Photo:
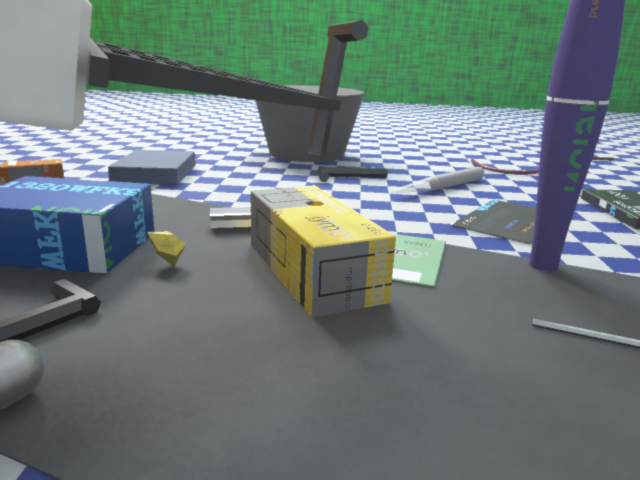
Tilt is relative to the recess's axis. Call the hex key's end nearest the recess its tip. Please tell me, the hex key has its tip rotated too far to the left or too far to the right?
Too far to the left.

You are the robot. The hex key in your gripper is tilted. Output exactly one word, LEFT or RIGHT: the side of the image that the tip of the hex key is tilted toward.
LEFT

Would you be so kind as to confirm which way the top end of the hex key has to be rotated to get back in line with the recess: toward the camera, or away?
Toward

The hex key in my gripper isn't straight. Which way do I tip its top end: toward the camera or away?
Toward the camera.

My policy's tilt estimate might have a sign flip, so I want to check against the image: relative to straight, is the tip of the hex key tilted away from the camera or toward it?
The tip is tilted toward the camera.
